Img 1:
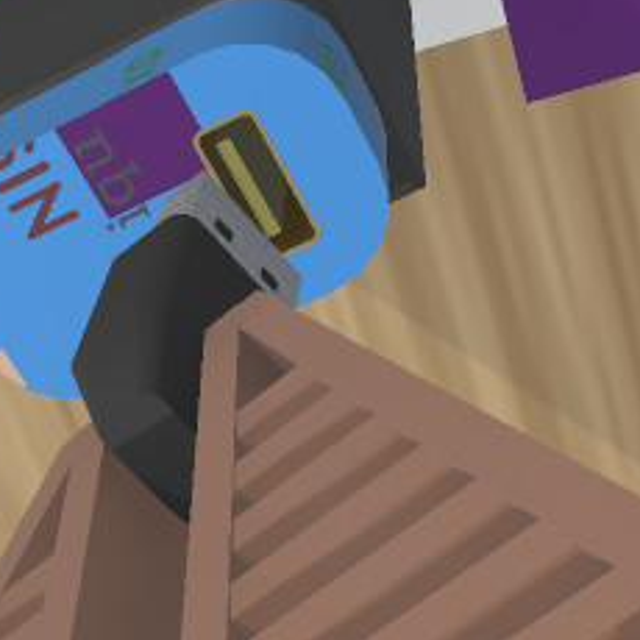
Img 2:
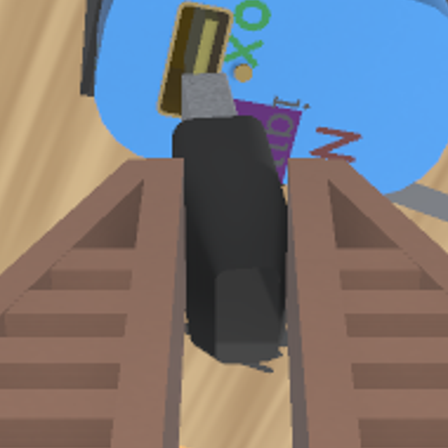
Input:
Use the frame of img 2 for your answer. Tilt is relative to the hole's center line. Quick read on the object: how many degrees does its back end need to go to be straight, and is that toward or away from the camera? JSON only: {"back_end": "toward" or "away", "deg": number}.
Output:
{"back_end": "toward", "deg": 2}
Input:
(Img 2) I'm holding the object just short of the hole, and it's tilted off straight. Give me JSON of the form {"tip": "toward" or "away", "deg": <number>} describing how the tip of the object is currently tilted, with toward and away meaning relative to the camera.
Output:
{"tip": "toward", "deg": 2}
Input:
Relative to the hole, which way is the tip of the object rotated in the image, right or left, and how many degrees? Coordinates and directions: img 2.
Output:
Left, 4 degrees
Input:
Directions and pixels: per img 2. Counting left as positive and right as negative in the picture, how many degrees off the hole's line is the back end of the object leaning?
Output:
-4°
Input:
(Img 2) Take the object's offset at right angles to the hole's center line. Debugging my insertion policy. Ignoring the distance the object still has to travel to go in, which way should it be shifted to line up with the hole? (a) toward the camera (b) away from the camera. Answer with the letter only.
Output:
a
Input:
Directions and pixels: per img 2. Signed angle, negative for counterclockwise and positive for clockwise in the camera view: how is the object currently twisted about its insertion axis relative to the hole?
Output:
-13°
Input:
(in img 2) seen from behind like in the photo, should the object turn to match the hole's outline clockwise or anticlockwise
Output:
clockwise
